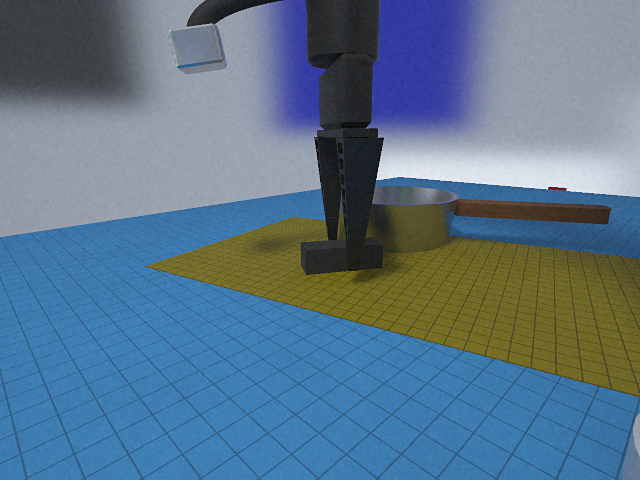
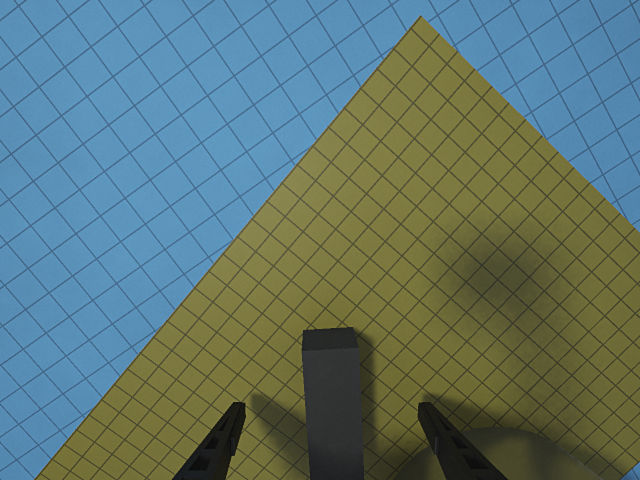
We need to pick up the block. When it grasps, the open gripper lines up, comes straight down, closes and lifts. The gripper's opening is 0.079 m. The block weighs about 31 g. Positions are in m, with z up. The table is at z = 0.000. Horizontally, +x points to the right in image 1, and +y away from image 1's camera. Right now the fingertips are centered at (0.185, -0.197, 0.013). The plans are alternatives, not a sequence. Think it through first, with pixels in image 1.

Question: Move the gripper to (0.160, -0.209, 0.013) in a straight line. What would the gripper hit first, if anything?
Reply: Path of the gripper's tip: (341, 252) to (313, 257)
Height above the table: 0.013 m to 0.013 m
Nothing is in the way.
Answer: Nothing

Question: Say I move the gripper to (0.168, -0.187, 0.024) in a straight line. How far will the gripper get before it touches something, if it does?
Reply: Path of the gripper's tip: (341, 252) to (322, 237)
Height above the table: 0.013 m to 0.024 m
Nothing is in the way.
Answer: All the way
